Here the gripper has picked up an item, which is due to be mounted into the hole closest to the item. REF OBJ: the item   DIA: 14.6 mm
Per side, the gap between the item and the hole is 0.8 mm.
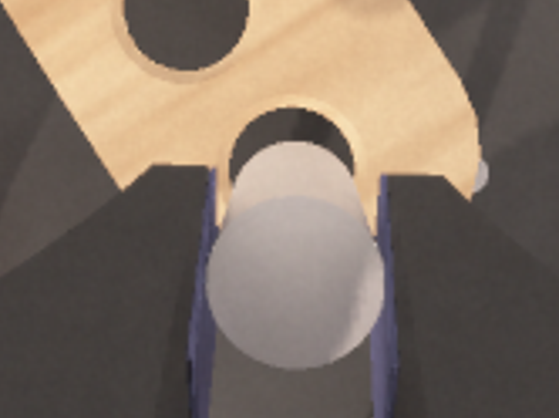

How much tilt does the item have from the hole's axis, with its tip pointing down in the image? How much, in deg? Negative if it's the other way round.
0
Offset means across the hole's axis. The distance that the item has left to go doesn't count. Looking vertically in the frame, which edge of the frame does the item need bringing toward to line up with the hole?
The top edge
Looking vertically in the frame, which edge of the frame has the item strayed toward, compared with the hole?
The bottom edge
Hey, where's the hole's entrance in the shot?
[291, 170]
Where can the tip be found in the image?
[294, 202]
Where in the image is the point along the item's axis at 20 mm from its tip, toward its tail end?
[295, 233]
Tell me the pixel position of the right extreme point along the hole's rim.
[355, 170]
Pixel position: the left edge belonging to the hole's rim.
[228, 170]
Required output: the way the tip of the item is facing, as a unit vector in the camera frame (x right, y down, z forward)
[-0.10, 0.01, 1.00]
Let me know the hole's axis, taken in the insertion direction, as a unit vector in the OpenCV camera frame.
[-0.09, 0.01, 1.00]
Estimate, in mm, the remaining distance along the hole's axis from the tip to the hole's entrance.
Hard to tell when looking along the axis: roughly 6 to 22 mm. A side view would help.
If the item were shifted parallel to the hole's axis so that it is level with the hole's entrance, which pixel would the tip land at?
[295, 184]
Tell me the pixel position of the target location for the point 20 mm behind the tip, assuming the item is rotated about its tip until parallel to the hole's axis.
[293, 235]
